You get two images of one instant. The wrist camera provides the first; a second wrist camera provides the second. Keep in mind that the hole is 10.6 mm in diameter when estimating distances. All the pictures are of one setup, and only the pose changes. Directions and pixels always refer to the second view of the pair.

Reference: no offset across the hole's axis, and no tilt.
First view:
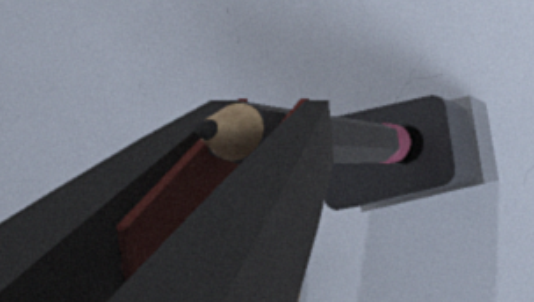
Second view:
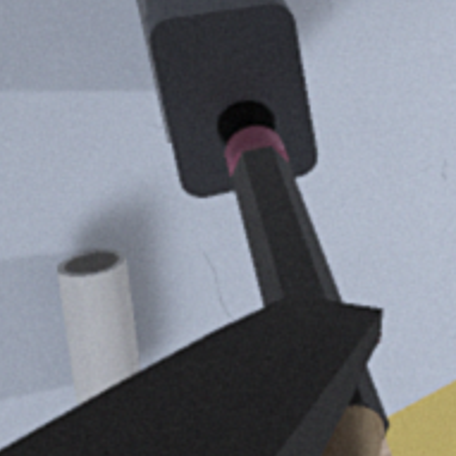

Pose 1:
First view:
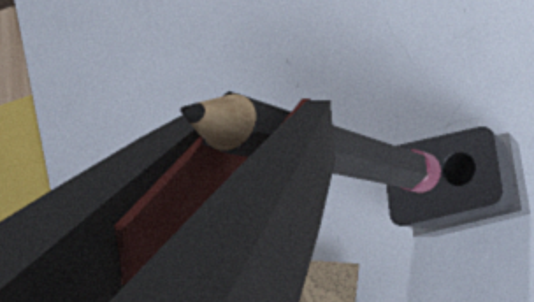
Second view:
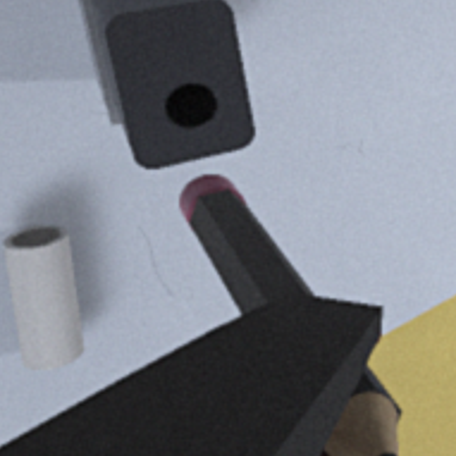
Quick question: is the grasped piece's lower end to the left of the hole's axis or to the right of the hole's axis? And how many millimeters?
Left, 5 mm

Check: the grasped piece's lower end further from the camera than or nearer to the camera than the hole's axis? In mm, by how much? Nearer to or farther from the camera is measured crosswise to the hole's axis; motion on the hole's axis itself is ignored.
Nearer, 2 mm

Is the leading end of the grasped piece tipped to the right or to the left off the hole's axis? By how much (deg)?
Left, 3°

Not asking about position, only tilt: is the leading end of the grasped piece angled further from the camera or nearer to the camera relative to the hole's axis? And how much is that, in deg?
Further, 5°
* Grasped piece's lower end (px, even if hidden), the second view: x=207, y=198
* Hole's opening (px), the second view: x=191, y=106
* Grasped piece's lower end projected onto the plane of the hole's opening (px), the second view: x=165, y=106
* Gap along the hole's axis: 54 mm
